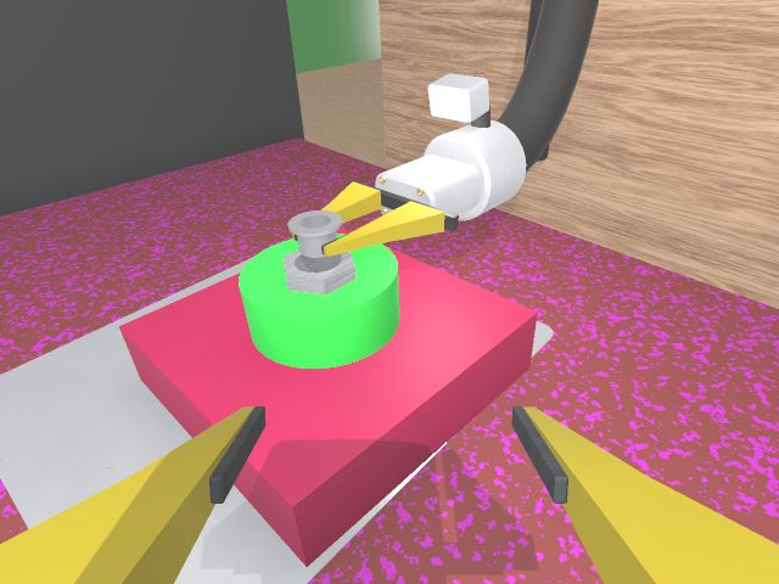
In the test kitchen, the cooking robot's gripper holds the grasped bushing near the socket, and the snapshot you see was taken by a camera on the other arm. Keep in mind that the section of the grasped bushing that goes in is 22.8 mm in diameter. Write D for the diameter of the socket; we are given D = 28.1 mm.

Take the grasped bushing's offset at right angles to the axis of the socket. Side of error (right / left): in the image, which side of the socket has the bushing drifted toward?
Right
